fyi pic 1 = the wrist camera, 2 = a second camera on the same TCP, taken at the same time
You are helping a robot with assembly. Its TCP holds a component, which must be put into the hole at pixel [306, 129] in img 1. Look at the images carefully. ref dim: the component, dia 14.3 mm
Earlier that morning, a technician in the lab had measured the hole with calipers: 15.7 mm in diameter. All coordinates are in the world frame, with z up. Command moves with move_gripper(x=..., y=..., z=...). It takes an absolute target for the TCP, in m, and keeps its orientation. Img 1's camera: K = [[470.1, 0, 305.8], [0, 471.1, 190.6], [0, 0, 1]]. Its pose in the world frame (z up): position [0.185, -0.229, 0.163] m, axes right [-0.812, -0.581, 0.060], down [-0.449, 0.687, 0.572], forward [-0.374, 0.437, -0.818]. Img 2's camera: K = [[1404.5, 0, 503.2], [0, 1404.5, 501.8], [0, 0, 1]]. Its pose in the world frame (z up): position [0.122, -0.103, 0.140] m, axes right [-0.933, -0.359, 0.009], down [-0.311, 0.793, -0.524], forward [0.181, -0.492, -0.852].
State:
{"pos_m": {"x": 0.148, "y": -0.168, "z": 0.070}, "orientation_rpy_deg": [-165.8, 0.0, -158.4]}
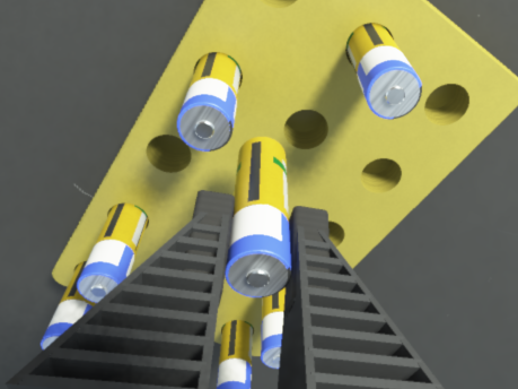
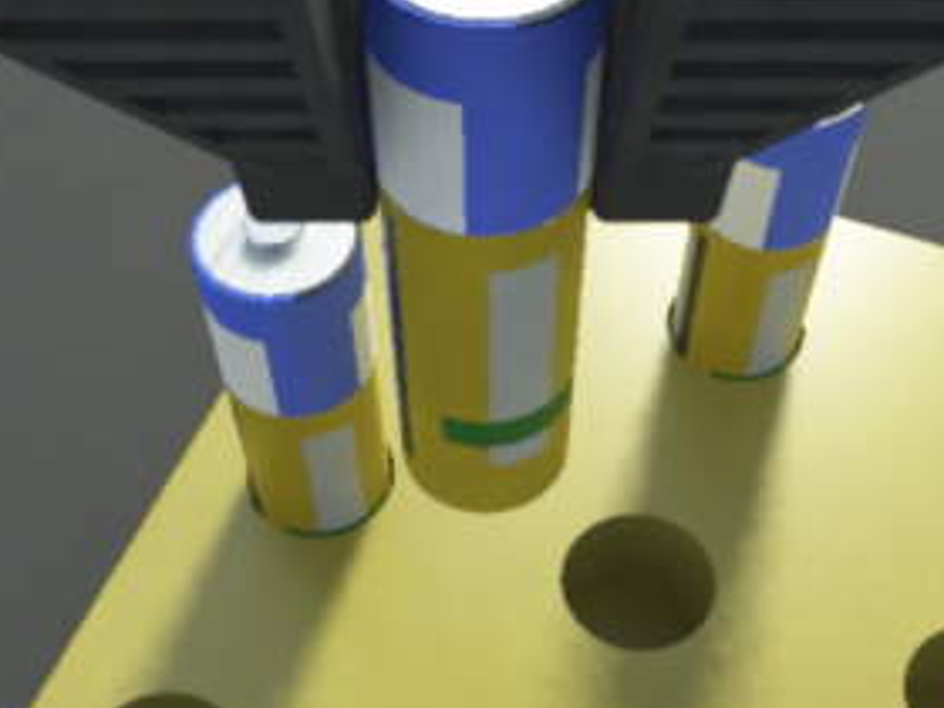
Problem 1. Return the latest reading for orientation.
[-165.8, 0.0, -158.4]
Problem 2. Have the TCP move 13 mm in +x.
move_gripper(x=0.161, y=-0.168, z=0.070)
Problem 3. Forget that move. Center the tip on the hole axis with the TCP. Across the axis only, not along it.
move_gripper(x=0.134, y=-0.173, z=0.070)
